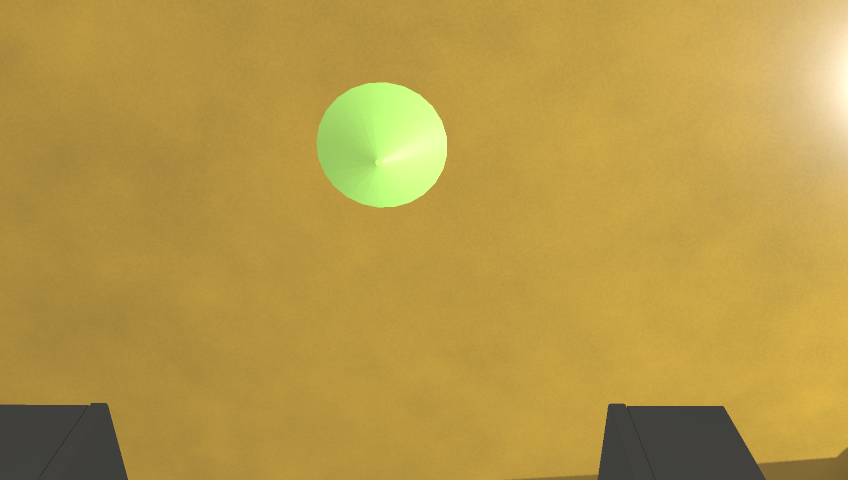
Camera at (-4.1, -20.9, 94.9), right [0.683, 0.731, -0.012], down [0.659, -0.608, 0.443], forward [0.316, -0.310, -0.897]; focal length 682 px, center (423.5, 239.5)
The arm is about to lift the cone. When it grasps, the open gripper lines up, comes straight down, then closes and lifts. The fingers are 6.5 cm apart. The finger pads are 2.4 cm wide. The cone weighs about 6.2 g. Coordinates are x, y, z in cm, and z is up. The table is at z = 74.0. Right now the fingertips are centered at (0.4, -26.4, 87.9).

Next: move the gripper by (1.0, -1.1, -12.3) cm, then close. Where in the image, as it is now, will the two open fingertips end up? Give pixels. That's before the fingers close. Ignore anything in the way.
(292, 210) and (502, 209)

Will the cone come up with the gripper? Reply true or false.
false

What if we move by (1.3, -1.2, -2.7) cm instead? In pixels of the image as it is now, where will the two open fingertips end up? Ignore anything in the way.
(205, 429) and (555, 429)

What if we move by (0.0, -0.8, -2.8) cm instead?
(161, 376) and (525, 377)
